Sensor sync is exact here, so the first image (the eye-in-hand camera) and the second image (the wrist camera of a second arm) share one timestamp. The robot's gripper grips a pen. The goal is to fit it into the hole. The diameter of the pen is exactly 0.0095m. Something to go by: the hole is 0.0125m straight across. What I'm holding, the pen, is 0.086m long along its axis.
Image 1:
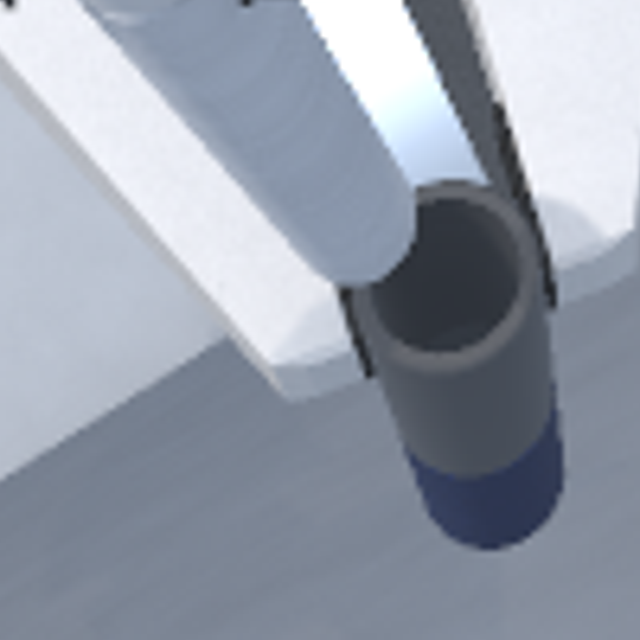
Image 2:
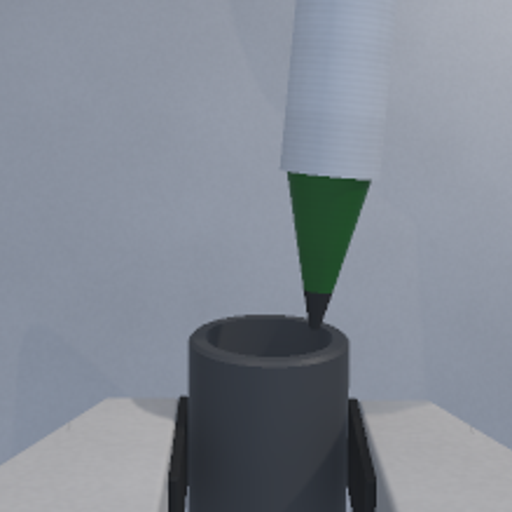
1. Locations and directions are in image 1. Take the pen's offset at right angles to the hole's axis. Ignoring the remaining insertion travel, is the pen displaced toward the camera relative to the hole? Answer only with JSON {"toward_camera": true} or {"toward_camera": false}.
{"toward_camera": false}
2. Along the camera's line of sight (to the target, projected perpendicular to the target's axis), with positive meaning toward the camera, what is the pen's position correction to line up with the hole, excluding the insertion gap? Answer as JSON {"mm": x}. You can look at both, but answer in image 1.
{"mm": 2.1}
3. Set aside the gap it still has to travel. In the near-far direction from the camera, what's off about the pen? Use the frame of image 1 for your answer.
It's too far from the camera.
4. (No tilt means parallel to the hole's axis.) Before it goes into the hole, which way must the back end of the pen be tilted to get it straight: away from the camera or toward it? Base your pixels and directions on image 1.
The back end must be tilted 5° away from the camera.
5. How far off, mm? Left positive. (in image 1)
4.3 mm
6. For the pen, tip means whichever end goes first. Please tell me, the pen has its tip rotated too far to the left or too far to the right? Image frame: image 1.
Too far to the right.
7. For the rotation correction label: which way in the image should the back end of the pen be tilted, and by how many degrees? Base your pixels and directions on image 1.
Right, 5°
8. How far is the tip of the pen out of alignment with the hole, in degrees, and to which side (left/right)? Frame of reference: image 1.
5 degrees, right
